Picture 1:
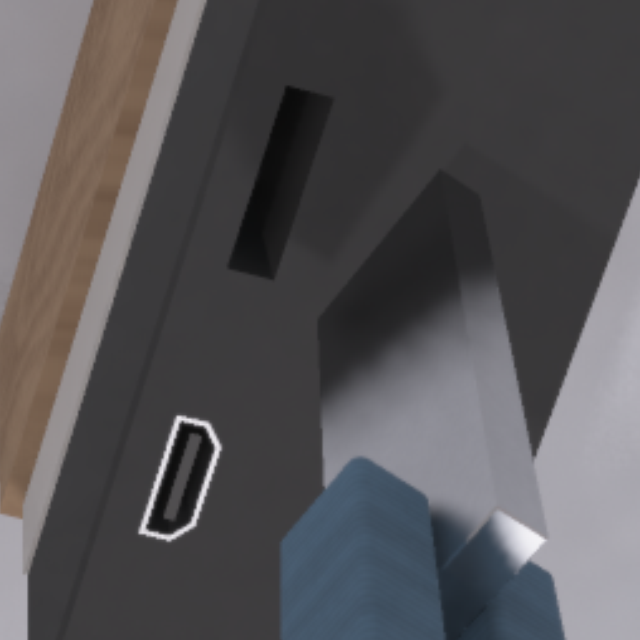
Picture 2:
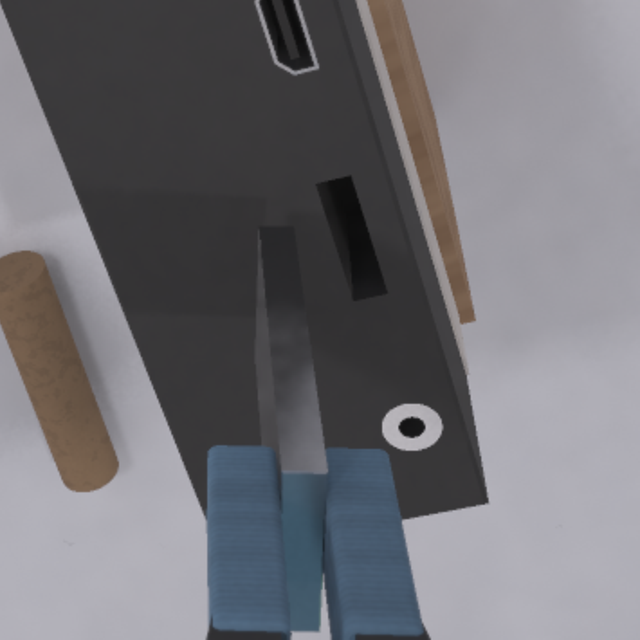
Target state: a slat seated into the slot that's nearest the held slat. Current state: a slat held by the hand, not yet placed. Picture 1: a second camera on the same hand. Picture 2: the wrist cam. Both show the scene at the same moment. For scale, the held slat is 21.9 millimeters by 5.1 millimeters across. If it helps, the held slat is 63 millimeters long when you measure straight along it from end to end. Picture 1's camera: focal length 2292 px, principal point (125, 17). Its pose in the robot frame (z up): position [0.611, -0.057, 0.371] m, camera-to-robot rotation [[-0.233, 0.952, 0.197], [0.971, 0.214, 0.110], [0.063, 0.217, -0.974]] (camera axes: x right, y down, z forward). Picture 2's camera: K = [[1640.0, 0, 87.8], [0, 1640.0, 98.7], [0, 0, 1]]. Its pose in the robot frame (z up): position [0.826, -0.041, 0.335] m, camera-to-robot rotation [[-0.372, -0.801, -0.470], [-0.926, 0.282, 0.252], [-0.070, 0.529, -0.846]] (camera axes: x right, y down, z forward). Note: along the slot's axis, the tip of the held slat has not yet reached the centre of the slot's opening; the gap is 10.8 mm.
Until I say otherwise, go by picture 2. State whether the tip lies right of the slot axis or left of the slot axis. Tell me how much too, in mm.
12.1 mm left

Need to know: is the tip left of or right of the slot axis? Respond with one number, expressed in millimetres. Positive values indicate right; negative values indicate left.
-12.1

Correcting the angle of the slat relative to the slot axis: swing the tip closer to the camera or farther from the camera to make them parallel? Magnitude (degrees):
6.5° closer

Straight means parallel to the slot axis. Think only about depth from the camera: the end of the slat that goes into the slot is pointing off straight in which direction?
Away from the camera

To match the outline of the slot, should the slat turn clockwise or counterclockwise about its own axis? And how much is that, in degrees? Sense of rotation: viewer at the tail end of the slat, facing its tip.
18.0° counterclockwise

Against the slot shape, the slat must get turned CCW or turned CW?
CCW

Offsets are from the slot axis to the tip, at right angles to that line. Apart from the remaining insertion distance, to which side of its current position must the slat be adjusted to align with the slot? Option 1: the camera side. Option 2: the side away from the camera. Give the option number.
1

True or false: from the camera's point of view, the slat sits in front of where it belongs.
False
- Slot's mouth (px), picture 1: (280, 184)
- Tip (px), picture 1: (397, 257)
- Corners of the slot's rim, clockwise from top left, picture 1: (286, 85), (334, 97), (274, 280), (226, 268)
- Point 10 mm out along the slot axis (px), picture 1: (290, 217)
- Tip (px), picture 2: (274, 292)
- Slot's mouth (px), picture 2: (352, 239)
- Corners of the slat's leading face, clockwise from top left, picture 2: (258, 225), (293, 225), (289, 356), (254, 355)
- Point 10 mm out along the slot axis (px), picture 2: (355, 276)
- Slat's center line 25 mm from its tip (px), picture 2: (283, 378)
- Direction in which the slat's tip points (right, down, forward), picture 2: [0.06, -0.36, 0.93]
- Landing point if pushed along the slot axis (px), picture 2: (273, 252)
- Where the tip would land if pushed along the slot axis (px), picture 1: (382, 219)

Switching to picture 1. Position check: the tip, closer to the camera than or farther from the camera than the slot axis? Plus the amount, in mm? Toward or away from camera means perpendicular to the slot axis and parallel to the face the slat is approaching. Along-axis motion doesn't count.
7.9 mm farther
